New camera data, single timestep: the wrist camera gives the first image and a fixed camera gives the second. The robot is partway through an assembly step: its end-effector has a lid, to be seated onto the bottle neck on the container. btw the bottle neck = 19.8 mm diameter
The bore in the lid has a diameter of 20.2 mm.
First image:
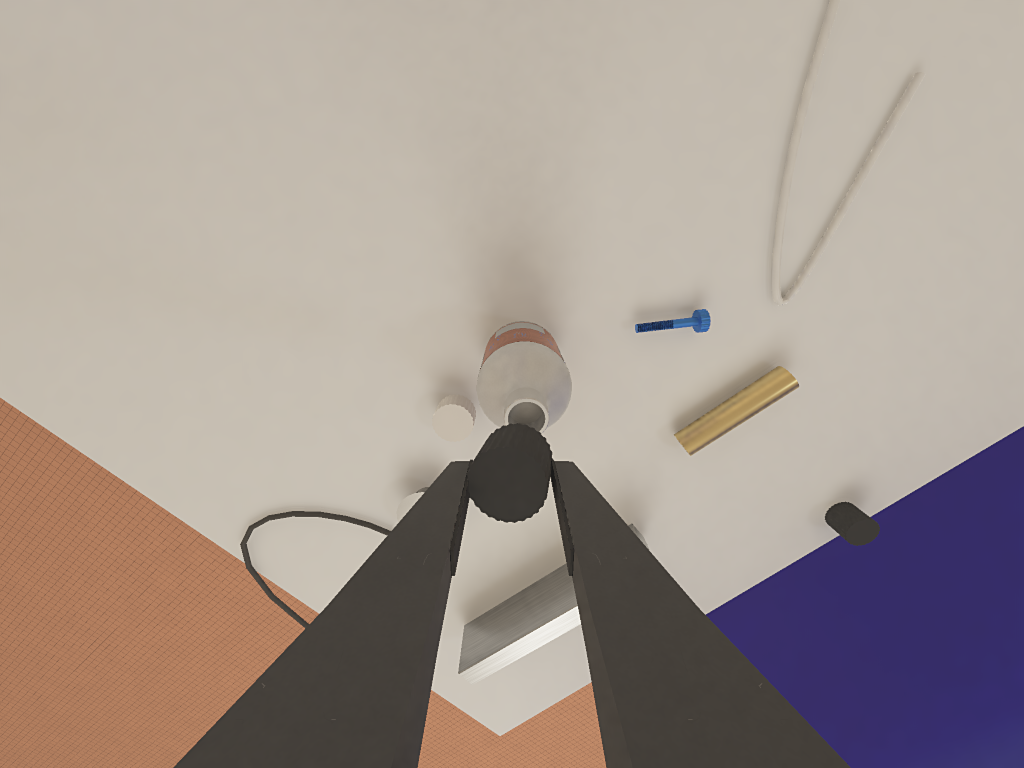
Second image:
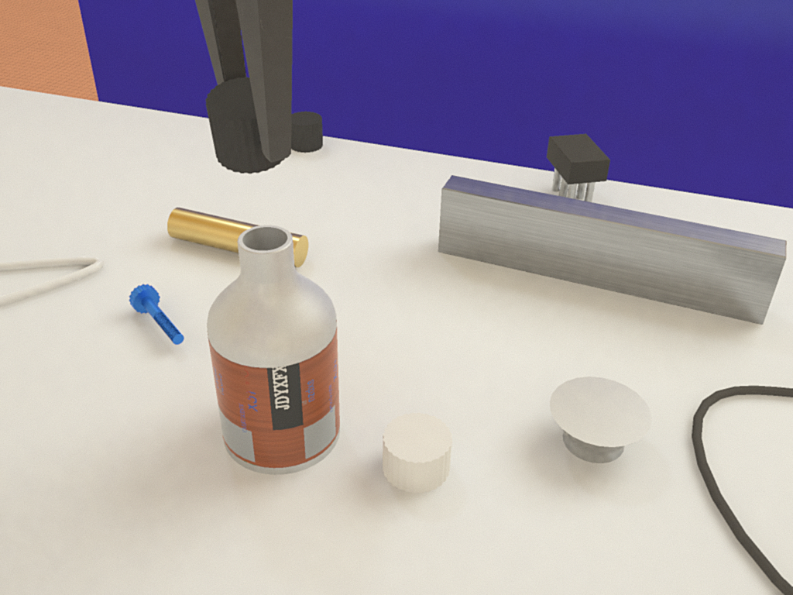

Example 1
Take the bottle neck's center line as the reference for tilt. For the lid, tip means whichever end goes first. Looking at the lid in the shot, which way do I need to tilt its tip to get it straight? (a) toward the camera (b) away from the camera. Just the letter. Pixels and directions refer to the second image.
a
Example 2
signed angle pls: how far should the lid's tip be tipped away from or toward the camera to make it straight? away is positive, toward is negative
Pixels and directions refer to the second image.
-11.0°
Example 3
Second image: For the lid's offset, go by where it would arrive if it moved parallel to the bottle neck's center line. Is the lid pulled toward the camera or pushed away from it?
pulled
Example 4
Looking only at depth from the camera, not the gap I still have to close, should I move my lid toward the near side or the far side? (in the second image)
Toward the far side.
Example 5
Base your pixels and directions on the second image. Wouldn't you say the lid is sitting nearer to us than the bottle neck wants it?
Yes
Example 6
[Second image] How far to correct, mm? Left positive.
-2 mm
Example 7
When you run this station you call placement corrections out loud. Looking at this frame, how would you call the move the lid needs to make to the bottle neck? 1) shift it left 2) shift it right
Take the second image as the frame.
2
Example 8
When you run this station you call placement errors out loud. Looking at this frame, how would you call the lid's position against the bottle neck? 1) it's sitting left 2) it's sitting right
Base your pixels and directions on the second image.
1
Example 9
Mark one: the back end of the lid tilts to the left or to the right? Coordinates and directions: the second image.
left
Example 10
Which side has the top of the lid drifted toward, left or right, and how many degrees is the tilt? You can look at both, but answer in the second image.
Left, 2.9°
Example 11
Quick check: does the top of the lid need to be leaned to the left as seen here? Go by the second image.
No.
